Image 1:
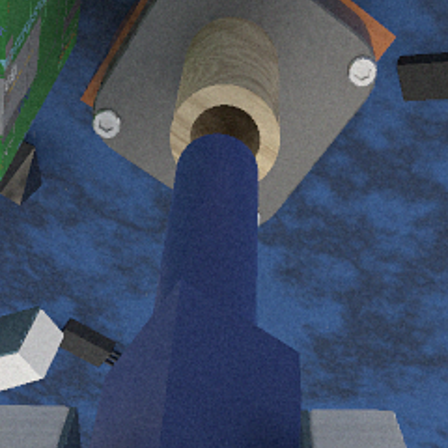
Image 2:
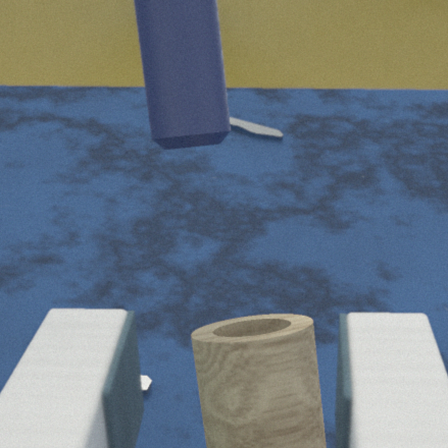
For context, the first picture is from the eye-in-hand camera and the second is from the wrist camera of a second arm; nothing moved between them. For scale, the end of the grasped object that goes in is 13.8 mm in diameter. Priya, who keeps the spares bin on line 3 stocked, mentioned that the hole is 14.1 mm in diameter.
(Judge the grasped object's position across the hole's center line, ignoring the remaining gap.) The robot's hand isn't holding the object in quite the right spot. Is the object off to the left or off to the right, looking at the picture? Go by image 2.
It's off to the left.
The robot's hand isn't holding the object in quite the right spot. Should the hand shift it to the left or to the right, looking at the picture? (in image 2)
It should shift it to the right.
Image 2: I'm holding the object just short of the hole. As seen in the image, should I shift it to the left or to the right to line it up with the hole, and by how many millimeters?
To the right, 6.3 mm
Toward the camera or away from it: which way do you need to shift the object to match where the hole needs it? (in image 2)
Toward
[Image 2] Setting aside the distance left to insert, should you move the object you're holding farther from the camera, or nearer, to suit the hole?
Nearer
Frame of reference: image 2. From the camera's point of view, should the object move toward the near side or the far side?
Toward the near side.
